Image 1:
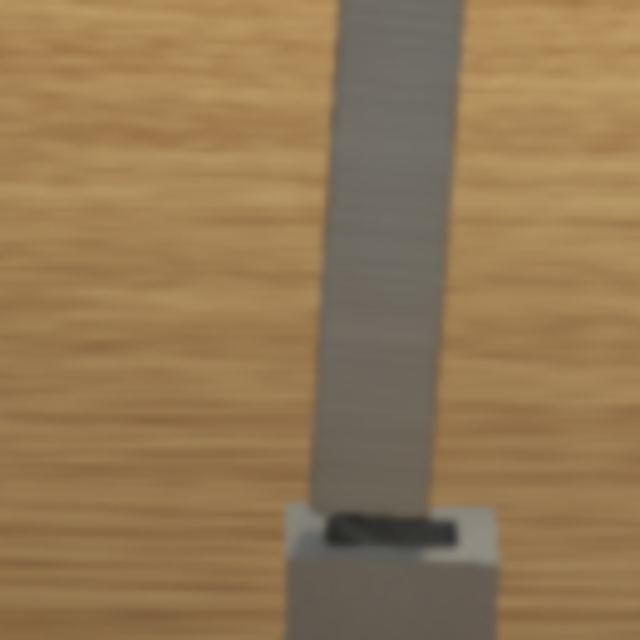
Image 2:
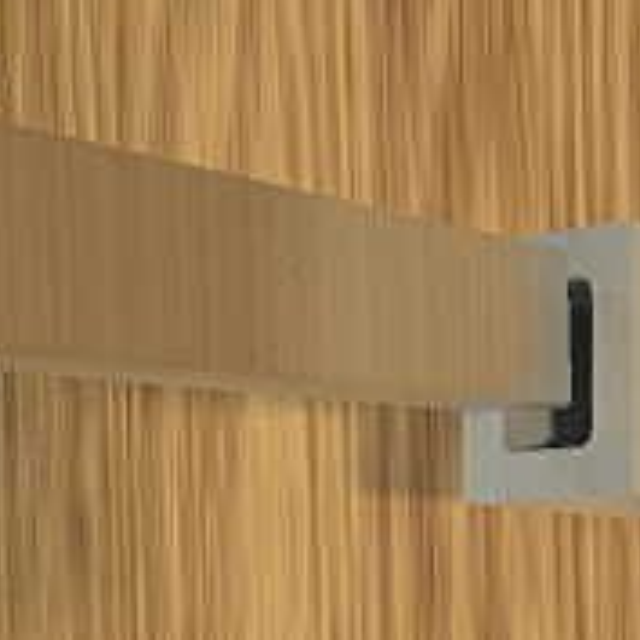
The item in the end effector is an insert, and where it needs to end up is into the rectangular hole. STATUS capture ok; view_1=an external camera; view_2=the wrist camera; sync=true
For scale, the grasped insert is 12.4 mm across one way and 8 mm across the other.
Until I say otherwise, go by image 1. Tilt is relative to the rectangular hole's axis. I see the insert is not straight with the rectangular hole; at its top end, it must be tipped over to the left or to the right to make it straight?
It must be tipped to the left.
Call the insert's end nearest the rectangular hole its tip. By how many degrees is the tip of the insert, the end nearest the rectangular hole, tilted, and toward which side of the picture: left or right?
3° to the left
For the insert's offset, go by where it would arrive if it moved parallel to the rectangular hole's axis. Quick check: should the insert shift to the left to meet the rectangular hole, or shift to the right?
It should shift to the right.
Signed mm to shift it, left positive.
-2 mm
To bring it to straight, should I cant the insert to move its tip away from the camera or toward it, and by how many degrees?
Tip away from the camera, 7°
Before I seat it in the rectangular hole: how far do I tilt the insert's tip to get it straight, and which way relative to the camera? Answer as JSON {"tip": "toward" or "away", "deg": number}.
{"tip": "away", "deg": 7}
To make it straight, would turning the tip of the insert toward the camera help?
No
